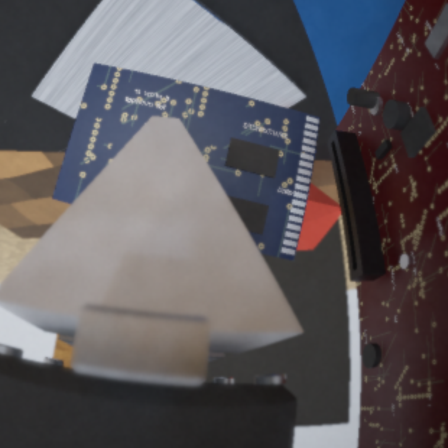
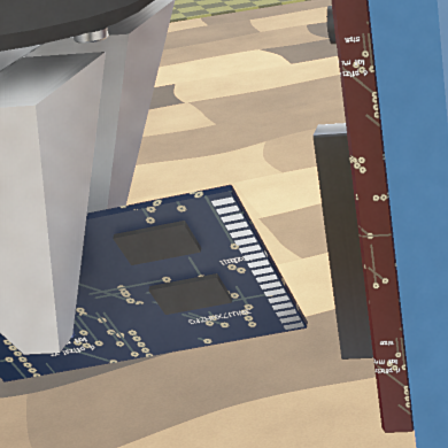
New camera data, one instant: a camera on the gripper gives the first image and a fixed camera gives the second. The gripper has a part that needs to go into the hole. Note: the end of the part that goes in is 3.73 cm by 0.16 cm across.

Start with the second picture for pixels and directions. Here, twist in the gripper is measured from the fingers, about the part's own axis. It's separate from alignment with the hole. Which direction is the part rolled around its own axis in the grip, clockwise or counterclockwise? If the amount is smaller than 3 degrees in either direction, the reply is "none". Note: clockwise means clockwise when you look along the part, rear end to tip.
Clockwise
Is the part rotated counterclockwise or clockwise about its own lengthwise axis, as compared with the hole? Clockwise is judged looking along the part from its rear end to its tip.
Clockwise
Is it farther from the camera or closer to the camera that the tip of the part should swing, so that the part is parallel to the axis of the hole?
Farther
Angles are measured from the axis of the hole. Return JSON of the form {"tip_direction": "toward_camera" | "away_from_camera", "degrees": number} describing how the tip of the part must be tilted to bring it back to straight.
{"tip_direction": "away_from_camera", "degrees": 6}
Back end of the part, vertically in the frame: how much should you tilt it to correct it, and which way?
7°, up
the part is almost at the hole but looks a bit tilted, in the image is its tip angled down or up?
its tip is angled up.
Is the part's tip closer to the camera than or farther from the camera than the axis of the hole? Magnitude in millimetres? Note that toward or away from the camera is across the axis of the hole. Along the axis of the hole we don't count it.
Farther, 1.6 mm
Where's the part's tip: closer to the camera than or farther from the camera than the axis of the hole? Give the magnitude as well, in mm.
Farther, 1.6 mm
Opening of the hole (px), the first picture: (344, 200)
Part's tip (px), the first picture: (308, 187)
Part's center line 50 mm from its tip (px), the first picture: (117, 139)
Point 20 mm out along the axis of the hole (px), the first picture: (275, 194)
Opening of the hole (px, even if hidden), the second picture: (330, 245)
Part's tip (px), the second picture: (272, 260)
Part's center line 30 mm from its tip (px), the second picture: (112, 290)
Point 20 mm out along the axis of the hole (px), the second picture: (216, 251)
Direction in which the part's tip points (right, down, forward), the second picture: [0.97, -0.19, -0.15]
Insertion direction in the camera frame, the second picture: [1.00, -0.06, -0.07]
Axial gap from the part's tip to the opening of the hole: 10.6 mm
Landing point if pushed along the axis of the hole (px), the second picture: (332, 257)
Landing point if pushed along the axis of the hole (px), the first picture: (344, 190)
